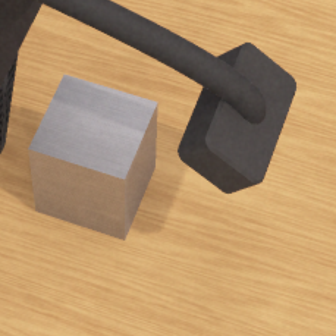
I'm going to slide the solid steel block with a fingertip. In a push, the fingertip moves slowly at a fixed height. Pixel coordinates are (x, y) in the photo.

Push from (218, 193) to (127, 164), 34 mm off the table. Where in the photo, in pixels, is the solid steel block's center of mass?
(94, 158)

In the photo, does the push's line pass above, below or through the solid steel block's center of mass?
Through it

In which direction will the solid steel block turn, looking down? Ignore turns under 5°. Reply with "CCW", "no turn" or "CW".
no turn
